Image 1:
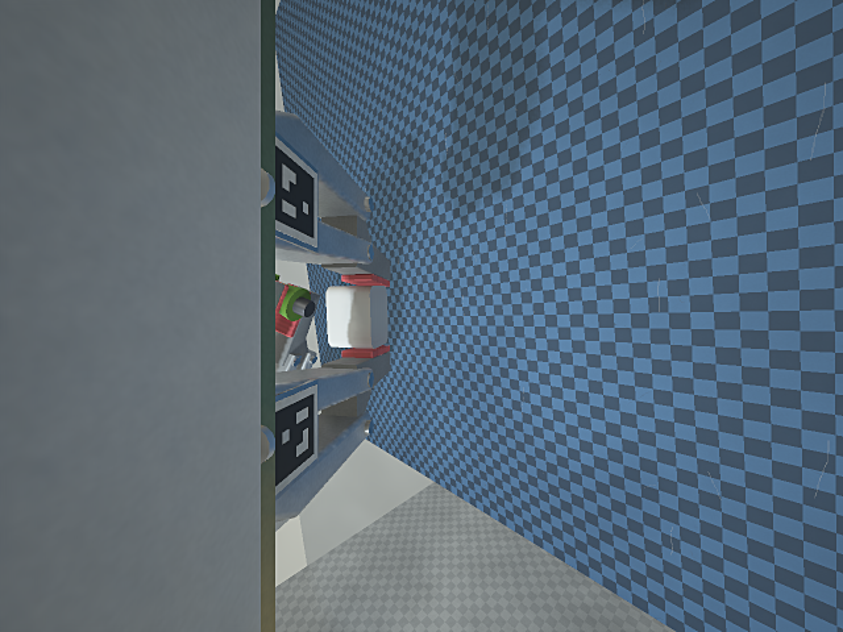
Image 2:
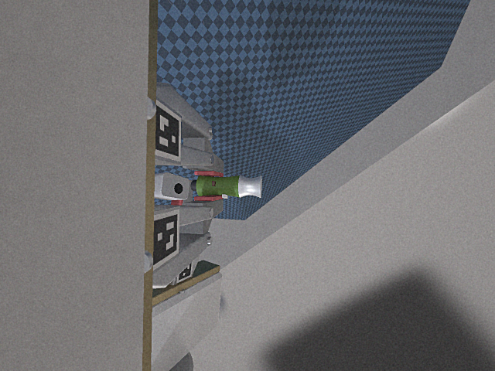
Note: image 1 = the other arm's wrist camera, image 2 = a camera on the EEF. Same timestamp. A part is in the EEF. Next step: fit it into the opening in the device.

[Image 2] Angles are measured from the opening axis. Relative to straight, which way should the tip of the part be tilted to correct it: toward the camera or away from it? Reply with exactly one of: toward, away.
away
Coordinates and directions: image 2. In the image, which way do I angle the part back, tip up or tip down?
Tip down
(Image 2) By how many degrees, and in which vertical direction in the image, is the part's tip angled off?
4° up
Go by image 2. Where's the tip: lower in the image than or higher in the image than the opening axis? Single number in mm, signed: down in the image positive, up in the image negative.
-1.5
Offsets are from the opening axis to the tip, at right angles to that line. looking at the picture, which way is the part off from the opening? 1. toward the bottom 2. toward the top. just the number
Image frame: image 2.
2
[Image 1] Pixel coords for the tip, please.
(309, 309)
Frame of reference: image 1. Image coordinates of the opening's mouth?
(336, 311)
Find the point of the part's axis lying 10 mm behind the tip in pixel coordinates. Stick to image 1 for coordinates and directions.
(290, 301)
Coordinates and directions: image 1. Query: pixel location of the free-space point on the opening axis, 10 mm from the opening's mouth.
(315, 311)
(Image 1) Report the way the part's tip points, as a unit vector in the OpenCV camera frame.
[0.91, 0.36, -0.22]
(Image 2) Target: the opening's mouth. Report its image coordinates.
(178, 188)
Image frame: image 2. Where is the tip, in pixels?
(193, 185)
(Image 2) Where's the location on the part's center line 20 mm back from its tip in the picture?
(220, 186)
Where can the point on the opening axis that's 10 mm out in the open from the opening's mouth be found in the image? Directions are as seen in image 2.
(188, 188)
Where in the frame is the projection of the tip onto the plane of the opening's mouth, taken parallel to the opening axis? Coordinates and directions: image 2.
(179, 186)
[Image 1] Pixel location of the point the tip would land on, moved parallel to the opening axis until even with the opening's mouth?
(338, 309)
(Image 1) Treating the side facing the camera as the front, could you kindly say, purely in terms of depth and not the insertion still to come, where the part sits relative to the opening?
Behind it
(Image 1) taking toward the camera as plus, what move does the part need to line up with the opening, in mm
+1.6 mm
